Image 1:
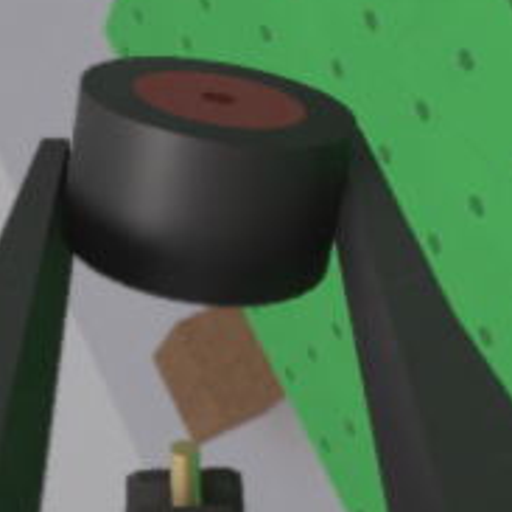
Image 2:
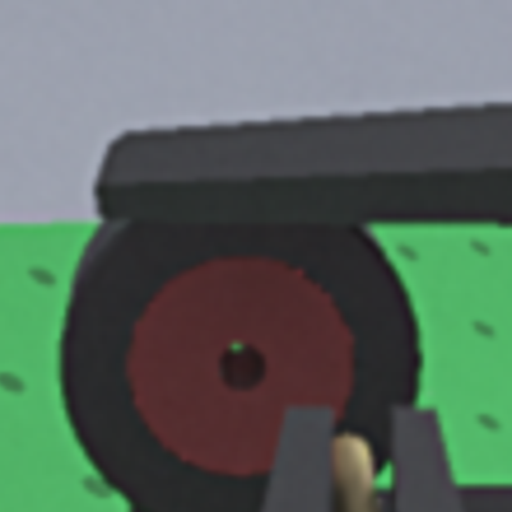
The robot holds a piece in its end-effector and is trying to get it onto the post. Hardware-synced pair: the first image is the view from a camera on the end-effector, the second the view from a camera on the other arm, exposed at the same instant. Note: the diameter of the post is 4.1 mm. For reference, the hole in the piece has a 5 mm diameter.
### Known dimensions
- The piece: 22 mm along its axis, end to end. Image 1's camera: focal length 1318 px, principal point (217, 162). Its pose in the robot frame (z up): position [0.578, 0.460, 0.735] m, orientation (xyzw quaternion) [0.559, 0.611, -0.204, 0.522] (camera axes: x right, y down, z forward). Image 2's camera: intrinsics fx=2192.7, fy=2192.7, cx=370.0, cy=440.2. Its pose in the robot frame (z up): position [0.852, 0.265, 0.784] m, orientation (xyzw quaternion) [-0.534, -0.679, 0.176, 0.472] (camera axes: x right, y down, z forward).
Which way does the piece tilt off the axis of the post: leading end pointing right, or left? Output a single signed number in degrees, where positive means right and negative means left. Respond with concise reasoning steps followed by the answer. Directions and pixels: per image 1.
Leading end at (194, 248)
20 mm back along its center line: (217, 111)
If it were straight, that would be at (191, 109)
The difference has a component of 26.3 px right
At about 7.5 px/mm, that's 26.3 / 7.5 = 3.5 mm
Its rear end leans asin(3.5 / 20) = 10° that way, so its leading end points left
Answer: -10

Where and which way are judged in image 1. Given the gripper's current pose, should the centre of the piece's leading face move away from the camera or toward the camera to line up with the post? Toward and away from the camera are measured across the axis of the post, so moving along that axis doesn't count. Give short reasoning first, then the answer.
Image 1: leading end at (194, 248), post at (184, 447)
Image 2: leading end at (242, 367), post at (345, 456)
Let g be the gap along the axis, d the offset away from image 1's camera, and s the offset to the right in image 1
s ≈ 2.0 mm
In image 1 it looks 26.7 mm out along the axis: 0.85 g + 0.53 d = 26.7
In image 2 it looks -8.5 mm across the axis (right is positive): -0.98 d - 0.18 s = -8.5
Solving: g = 26.2 mm, d = 8.3 mm
Answer: Toward
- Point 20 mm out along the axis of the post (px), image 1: (181, 317)
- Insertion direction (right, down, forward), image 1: [0.02, 0.94, 0.34]
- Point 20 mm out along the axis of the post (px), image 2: (328, 370)
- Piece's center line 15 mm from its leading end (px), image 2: (236, 337)
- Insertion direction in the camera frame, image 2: [0.10, 0.42, -0.90]
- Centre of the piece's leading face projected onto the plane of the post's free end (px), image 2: (254, 480)
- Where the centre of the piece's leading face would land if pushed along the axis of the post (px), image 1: (198, 416)
